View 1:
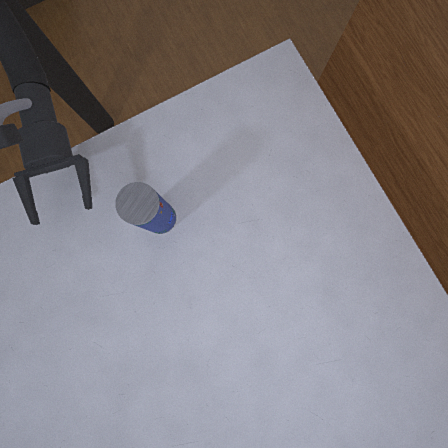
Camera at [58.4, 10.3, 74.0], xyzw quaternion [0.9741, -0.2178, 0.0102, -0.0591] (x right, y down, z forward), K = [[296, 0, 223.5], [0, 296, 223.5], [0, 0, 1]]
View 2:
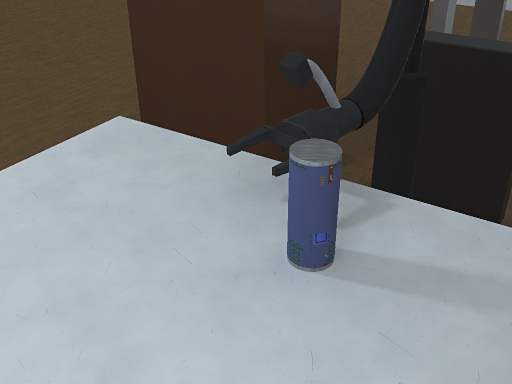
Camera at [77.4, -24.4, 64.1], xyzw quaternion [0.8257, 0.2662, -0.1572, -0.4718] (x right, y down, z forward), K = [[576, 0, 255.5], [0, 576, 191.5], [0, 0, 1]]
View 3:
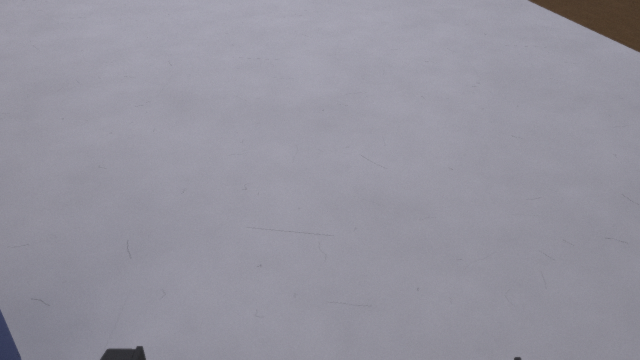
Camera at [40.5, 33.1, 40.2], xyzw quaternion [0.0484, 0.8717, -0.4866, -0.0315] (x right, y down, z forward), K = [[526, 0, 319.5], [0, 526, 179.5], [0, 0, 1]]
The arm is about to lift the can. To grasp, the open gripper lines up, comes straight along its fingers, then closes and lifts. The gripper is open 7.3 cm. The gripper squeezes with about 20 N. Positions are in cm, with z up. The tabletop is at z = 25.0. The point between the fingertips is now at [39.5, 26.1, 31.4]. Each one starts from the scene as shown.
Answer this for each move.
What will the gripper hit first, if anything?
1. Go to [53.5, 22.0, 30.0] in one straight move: The can
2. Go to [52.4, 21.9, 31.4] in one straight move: The can
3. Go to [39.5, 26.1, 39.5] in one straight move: Nothing
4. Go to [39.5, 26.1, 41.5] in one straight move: Nothing
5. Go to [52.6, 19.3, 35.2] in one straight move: The can
